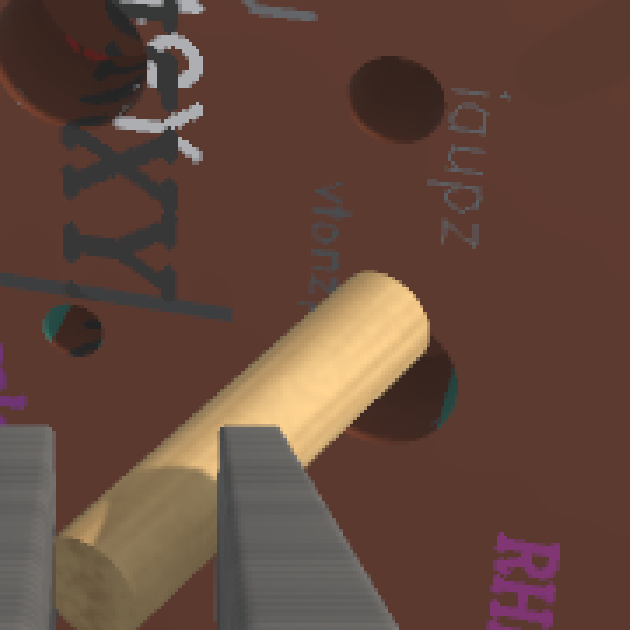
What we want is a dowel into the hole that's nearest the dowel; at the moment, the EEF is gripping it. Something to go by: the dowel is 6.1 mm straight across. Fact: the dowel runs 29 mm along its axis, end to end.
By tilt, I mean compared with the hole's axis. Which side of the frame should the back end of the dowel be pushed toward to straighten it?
Right
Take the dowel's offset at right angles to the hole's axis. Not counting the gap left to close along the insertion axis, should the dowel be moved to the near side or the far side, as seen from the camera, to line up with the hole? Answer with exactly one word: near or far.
near
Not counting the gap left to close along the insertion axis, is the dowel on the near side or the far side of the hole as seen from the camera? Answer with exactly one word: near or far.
far
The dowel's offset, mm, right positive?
3.7 mm
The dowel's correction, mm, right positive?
-3.7 mm
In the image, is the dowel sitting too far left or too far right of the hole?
Right
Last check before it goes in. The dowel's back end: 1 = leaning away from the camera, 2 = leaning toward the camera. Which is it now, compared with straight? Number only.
1
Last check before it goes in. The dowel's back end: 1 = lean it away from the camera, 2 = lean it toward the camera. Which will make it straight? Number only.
2
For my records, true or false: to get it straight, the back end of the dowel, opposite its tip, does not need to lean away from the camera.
True
